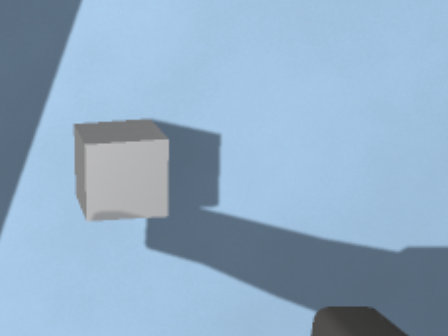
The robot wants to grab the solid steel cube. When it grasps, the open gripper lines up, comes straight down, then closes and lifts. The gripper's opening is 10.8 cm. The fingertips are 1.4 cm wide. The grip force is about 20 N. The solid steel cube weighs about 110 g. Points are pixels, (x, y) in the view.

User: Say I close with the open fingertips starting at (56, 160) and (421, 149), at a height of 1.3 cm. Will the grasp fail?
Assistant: No.
